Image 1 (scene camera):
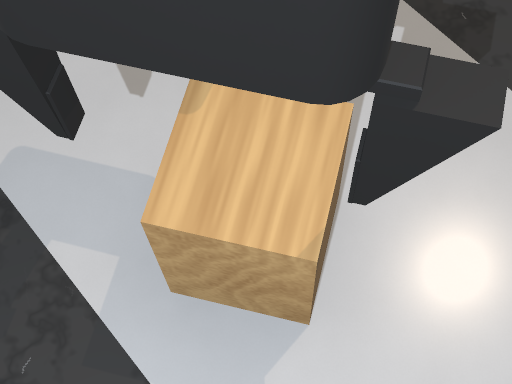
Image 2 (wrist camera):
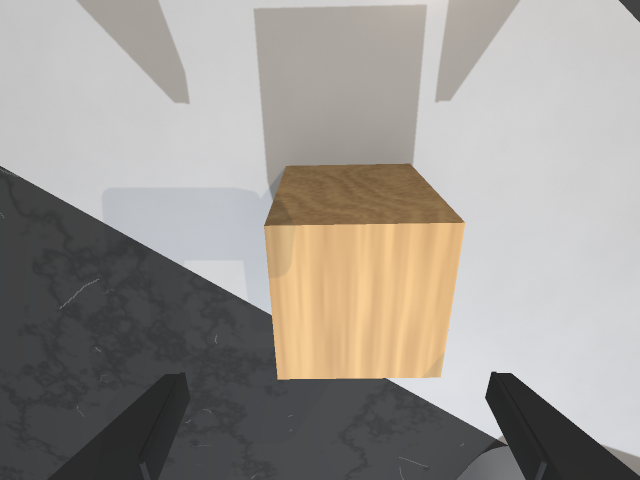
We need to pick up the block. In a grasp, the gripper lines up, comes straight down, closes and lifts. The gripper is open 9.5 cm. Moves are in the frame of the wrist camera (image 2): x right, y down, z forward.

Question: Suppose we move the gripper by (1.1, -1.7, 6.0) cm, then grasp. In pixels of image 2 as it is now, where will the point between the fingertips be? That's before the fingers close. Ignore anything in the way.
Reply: (354, 299)

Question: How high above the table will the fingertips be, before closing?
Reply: 4.1 cm

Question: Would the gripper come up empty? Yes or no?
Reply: No

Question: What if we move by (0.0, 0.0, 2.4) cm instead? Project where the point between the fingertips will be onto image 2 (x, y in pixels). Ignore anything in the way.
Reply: (334, 360)

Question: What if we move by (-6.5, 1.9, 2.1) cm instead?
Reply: (162, 412)
